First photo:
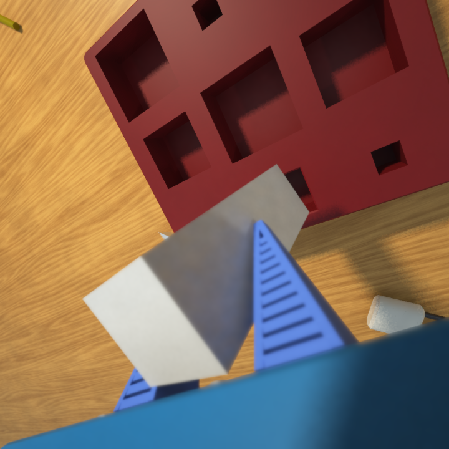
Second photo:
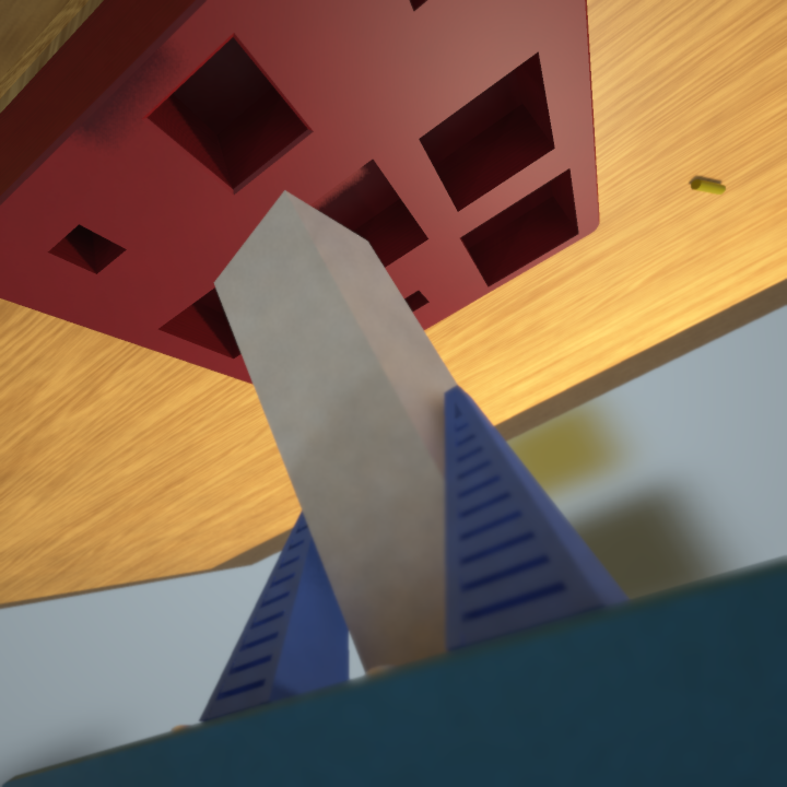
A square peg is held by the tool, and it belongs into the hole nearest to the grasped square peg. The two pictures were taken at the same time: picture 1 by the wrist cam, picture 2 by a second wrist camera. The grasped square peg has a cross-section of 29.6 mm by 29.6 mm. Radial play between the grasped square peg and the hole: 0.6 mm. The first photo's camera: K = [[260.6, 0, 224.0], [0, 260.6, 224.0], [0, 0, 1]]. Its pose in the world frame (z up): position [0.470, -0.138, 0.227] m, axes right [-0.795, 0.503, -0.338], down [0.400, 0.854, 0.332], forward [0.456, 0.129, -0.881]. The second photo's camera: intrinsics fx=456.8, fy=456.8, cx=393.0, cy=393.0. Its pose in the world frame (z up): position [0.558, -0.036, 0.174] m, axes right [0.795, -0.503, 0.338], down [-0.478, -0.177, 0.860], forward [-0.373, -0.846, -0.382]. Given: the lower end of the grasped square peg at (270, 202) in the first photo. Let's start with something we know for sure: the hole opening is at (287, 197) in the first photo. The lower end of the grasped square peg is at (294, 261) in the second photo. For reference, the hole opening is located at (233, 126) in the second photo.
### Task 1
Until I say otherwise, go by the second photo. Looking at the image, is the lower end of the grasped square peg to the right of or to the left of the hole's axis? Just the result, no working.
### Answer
Right

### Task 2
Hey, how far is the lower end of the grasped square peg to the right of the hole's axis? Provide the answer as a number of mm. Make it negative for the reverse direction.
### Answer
4
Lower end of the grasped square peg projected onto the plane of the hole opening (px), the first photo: (281, 185)
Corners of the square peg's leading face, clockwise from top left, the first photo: (234, 193), (276, 163), (309, 212), (264, 236)
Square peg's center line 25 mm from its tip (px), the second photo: (330, 332)
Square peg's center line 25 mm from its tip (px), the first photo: (254, 219)
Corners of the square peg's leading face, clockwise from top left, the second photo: (284, 190), (367, 241), (302, 313), (213, 282)
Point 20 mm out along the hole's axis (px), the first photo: (283, 205)
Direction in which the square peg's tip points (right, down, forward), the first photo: [0.43, -0.37, 0.82]

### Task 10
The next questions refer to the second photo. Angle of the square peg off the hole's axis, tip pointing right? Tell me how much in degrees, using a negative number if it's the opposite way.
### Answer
-6

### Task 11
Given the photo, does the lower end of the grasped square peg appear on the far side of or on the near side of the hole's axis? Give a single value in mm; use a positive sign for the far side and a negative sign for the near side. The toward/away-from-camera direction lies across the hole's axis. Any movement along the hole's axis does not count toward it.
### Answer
8

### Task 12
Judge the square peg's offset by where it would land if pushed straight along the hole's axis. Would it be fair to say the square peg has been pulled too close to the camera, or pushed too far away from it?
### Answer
pushed
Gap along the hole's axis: 45 mm

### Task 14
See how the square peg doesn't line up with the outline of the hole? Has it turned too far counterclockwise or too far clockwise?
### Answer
counterclockwise
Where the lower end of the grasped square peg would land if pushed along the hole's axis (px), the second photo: (256, 148)

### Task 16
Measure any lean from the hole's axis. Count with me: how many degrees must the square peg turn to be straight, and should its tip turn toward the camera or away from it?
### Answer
3 degrees, toward the camera.

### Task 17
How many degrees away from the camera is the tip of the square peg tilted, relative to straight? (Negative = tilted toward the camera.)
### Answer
3°
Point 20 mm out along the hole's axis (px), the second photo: (249, 174)

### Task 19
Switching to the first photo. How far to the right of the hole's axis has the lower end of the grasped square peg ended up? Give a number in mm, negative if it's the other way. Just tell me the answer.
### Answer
-4

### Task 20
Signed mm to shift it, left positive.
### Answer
-4 mm
